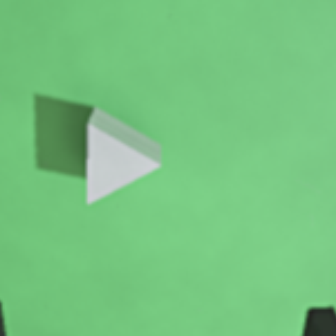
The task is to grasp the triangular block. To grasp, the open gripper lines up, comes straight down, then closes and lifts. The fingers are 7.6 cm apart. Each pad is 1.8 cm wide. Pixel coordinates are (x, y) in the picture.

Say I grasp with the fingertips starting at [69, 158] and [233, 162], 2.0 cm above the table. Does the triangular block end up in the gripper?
Yes
